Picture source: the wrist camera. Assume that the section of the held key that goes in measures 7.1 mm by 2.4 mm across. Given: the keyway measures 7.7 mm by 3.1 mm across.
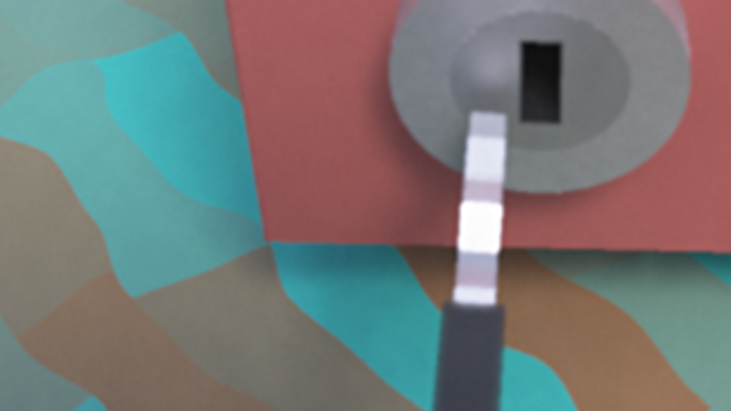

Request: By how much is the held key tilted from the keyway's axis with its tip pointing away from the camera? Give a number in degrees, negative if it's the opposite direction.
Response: 0

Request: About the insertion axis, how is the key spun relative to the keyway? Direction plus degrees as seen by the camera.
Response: CW 4°

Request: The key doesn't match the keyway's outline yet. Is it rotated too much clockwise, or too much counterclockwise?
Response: It's rotated too much clockwise.

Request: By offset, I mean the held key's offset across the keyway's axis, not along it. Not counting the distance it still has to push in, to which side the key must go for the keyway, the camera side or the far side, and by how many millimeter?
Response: To the camera side, 2.6 mm.

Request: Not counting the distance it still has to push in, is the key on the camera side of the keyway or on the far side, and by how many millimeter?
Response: On the far side, 2.6 mm.

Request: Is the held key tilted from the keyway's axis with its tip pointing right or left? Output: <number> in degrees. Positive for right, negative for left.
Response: 0

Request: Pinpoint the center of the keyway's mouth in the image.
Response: (540, 83)

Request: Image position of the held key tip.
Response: (487, 124)

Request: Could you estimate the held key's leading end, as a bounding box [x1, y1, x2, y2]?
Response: [470, 112, 505, 137]

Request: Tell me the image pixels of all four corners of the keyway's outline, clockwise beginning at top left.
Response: (519, 40), (562, 41), (560, 123), (519, 122)

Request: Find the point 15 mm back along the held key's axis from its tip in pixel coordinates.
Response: (476, 275)

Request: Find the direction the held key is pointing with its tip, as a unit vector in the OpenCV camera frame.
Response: [-0.02, -0.70, 0.72]

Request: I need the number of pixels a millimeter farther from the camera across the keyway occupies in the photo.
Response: 10.8

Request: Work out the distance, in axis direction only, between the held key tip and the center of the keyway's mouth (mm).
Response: 1.9

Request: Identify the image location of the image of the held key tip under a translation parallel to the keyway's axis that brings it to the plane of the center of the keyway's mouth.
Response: (489, 107)

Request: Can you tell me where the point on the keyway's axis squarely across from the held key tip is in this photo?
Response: (540, 99)
